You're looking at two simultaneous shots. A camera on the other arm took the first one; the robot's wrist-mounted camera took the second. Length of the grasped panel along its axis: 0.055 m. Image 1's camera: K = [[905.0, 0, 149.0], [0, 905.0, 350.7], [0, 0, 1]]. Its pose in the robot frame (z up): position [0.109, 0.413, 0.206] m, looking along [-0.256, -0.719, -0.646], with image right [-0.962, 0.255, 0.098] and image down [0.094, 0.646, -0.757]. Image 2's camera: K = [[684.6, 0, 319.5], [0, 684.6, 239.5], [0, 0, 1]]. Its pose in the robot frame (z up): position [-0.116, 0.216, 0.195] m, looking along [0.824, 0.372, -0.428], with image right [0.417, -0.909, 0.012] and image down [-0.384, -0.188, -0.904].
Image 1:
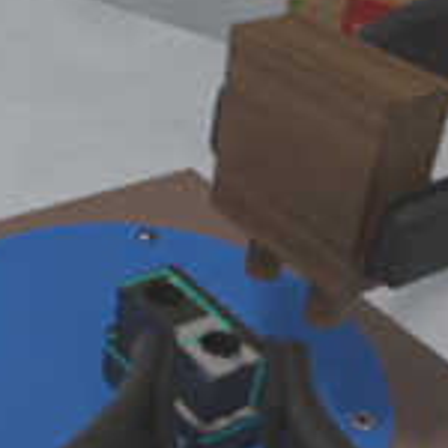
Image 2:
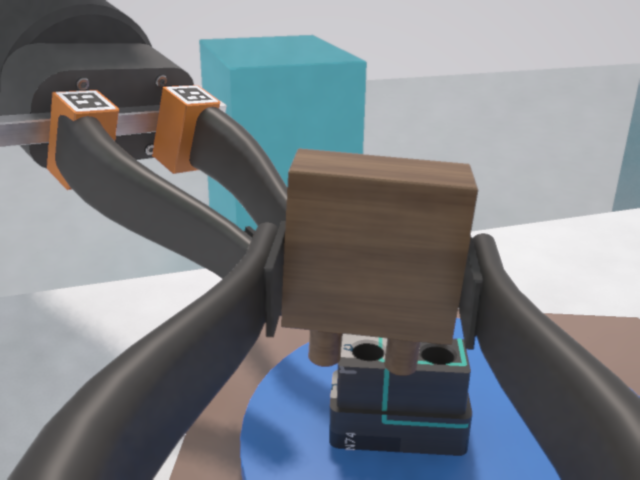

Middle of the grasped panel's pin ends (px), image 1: [291, 295]
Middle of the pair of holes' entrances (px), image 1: [193, 315]
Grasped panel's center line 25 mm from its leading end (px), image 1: [310, 195]
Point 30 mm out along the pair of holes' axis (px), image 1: [212, 201]
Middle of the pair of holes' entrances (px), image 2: [403, 351]
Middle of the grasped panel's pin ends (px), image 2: [362, 362]
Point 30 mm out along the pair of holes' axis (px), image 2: [409, 260]
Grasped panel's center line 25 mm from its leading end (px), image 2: [370, 280]
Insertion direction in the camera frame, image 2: [-0.01, 0.90, 0.43]
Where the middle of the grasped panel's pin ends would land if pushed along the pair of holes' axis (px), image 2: [361, 386]
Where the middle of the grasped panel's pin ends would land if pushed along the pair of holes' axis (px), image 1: [284, 322]

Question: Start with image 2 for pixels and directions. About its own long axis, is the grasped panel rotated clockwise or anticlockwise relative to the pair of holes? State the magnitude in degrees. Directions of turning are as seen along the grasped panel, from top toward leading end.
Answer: 1.4 deg clockwise

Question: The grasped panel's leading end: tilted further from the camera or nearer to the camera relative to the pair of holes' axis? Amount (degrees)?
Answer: 0.7 deg nearer

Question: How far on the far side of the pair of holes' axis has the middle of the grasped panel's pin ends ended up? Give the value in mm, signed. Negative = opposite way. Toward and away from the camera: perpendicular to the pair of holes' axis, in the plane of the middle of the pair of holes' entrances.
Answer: -17.8

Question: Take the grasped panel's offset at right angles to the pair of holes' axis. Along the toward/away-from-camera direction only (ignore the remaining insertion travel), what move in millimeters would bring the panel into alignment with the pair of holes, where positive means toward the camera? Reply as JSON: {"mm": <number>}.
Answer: {"mm": -17.8}

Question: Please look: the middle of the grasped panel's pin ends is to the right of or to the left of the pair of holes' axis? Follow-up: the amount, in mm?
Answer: 11.1 mm left

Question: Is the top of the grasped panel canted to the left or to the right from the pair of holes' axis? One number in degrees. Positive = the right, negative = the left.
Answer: 2.9

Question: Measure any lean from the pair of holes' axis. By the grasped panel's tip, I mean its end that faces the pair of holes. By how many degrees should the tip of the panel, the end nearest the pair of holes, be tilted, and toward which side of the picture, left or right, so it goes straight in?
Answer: 2.9° to the right

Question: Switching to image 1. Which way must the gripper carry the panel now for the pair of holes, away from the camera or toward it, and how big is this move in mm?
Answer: Toward the camera, 4.4 mm.

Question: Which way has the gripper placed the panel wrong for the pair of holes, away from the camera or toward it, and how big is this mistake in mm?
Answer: Away from the camera, 4.4 mm.
